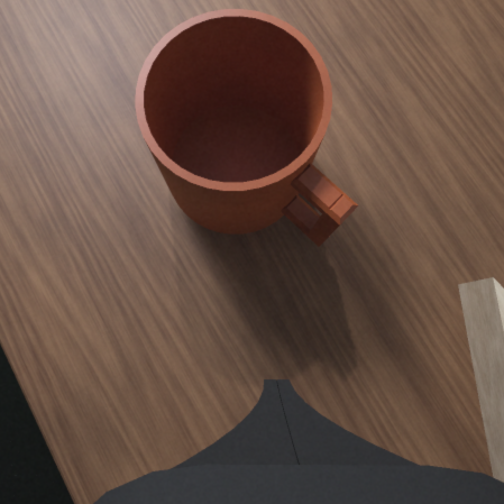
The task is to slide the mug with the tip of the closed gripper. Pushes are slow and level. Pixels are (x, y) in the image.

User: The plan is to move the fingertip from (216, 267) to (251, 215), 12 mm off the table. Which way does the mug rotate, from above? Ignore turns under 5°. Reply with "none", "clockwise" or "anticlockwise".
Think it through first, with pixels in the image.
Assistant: In the image, it goes mostly up.
The center of mass is at (242, 150). Projected to the push's height, it's at (242, 167).
The push's line passes right of the center of mass.
Pushing up, right of the center of mass, turns it counterclockwise.
Answer: anticlockwise
